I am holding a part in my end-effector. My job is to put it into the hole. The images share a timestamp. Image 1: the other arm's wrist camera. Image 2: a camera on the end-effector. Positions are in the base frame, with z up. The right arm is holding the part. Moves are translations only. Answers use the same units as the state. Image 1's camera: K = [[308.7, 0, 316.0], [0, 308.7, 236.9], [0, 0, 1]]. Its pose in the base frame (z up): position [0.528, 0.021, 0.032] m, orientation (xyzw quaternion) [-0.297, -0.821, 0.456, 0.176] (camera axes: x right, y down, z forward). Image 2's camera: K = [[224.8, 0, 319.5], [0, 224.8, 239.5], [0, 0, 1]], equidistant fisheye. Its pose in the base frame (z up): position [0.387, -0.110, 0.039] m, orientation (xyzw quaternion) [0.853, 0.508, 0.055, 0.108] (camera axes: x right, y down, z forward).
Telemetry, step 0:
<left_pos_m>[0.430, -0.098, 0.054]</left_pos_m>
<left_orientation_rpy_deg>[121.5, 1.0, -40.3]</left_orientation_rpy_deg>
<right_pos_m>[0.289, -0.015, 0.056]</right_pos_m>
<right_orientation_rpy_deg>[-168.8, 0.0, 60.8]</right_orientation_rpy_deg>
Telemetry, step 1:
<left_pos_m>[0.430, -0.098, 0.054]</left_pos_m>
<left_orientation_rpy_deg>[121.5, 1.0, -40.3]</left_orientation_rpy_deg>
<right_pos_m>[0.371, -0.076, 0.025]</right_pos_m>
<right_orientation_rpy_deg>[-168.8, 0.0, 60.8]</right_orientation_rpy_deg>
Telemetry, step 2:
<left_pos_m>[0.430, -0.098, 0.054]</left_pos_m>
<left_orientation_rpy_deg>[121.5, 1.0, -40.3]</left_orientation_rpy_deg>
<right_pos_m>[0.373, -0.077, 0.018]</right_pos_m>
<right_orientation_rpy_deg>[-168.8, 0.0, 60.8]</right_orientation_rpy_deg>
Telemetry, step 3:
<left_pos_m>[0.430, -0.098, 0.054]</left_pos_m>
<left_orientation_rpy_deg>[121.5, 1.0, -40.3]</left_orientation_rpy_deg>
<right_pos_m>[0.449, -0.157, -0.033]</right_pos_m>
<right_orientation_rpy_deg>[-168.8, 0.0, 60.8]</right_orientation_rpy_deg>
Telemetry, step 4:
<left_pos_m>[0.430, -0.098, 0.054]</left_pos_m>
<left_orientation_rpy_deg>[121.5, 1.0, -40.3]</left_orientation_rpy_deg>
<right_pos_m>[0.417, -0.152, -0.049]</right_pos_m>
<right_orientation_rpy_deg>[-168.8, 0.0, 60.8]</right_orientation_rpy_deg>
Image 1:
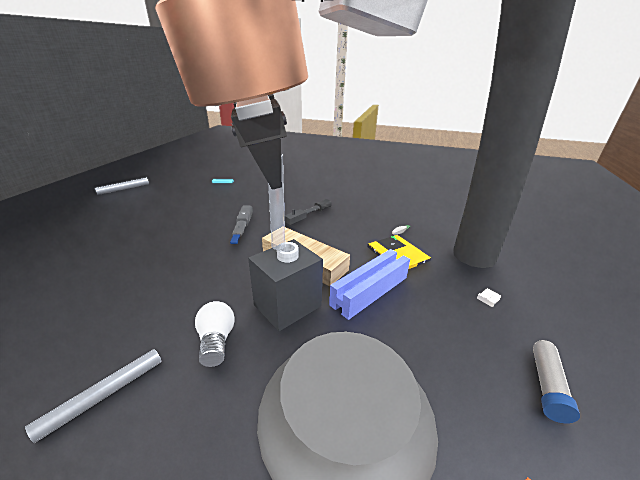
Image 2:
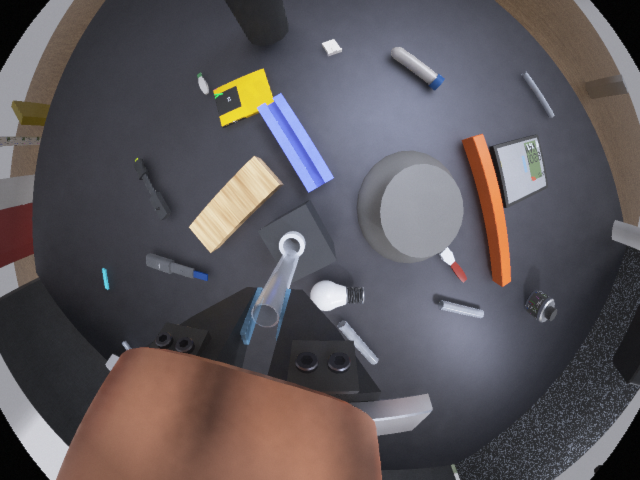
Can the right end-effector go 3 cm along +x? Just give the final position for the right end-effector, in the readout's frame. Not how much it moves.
[0.447, -0.152, -0.049]
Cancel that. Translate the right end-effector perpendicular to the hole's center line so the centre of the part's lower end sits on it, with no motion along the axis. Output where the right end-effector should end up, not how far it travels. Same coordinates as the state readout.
[0.411, -0.148, -0.049]
